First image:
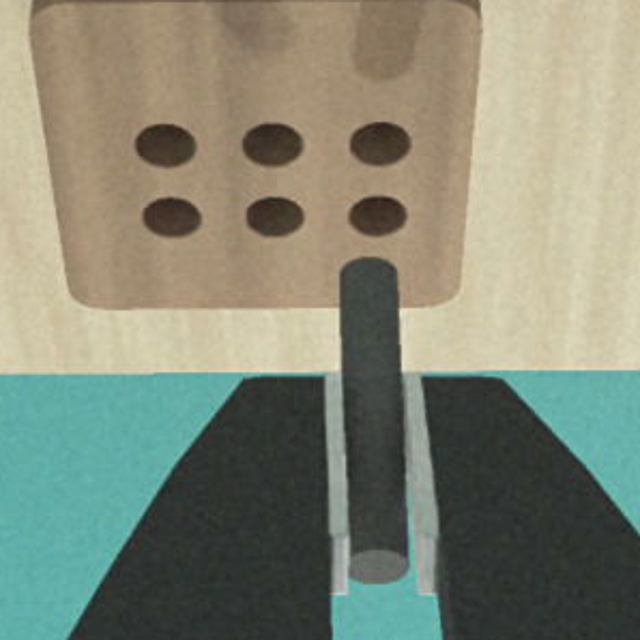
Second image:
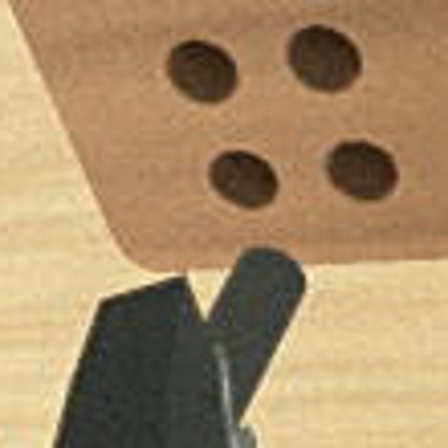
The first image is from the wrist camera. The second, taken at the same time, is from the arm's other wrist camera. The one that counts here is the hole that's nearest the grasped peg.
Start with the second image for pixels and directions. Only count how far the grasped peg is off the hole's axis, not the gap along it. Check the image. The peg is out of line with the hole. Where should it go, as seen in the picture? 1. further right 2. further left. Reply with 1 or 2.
1
